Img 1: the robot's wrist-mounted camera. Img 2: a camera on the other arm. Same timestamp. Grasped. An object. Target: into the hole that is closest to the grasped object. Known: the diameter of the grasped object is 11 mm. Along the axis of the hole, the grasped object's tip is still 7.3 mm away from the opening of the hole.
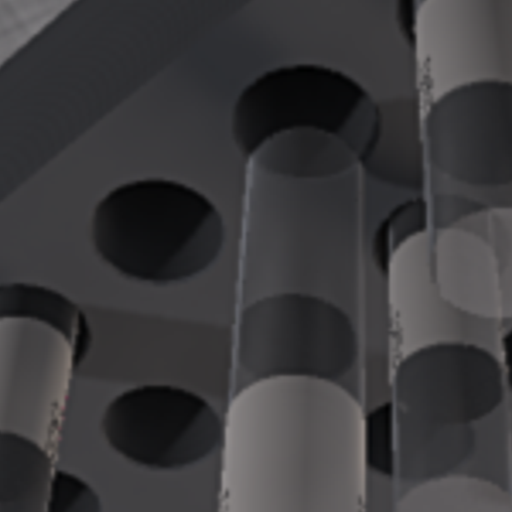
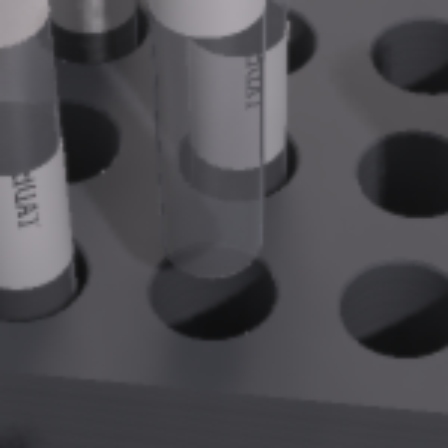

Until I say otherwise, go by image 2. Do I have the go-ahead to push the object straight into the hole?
Yes. It's lined up and straight, so push it straight in.
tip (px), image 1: (305, 169)
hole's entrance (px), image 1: (306, 125)
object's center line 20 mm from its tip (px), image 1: (300, 308)
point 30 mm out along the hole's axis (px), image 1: (299, 329)
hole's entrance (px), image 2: (213, 290)
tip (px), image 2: (212, 244)
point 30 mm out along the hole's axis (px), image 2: (208, 87)
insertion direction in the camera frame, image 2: [-0.04, 0.67, 0.74]
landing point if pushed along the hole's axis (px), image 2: (213, 289)
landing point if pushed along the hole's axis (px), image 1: (306, 125)

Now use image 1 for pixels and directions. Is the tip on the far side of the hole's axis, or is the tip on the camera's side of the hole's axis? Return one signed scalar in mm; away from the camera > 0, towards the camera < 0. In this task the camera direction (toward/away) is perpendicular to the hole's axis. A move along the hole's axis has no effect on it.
0.0

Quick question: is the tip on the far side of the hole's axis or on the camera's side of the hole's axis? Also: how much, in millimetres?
0.0 mm
